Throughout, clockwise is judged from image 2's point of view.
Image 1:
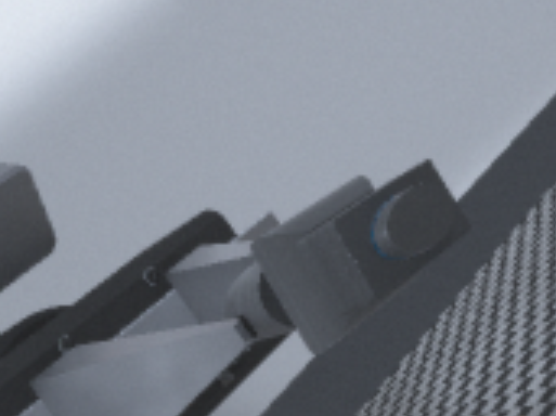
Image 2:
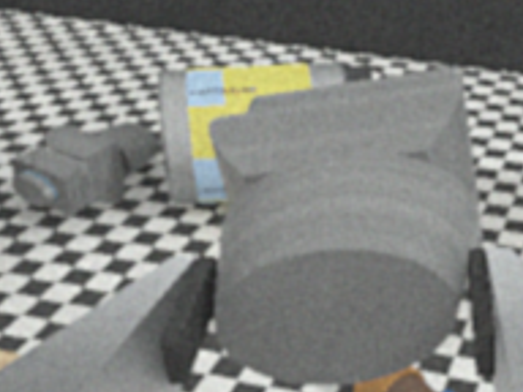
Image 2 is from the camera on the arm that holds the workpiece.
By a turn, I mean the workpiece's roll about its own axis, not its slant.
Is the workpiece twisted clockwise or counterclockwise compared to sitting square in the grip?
Counterclockwise
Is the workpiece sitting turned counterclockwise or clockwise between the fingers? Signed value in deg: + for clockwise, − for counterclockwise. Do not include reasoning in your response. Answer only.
-7
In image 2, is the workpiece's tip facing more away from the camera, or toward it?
Away
